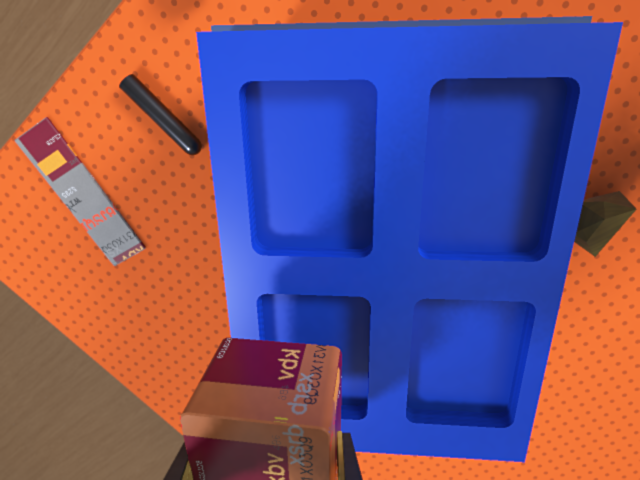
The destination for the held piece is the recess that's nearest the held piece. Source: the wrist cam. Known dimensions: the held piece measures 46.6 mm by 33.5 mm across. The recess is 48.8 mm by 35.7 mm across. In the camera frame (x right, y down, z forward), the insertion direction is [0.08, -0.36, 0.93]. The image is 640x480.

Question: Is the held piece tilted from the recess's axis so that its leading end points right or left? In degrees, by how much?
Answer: 2.0° right
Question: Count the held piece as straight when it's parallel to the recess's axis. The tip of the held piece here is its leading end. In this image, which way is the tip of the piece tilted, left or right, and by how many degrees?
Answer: Right, 2.0 degrees
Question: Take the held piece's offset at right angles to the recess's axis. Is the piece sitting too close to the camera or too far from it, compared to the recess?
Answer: Too far
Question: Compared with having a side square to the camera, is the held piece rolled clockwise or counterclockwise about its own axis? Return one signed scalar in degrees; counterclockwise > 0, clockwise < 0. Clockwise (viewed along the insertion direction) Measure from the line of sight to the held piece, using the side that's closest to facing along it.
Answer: 14.1
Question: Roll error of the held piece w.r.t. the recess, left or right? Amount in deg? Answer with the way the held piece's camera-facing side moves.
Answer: 0.7° right
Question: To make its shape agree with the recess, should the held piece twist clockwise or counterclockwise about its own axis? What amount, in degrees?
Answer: 0.7° counterclockwise
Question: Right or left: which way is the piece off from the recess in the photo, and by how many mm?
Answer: Left, 6.4 mm
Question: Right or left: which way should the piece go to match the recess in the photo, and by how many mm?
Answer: Right, 6.4 mm
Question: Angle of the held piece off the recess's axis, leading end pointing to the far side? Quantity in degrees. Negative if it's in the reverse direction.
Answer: -3.9
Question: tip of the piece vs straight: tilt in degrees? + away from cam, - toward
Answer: -3.9°
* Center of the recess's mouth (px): [314, 360]
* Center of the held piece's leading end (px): [284, 404]
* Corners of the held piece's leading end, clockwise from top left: [220, 335], [342, 345], [340, 464], [237, 452]
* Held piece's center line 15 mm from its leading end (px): [271, 450]
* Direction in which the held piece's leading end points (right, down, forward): [0.13, -0.41, 0.90]
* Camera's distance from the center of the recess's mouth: 14.0 cm
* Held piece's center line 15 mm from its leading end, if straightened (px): [274, 447]
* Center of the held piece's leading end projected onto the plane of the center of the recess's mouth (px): [293, 366]
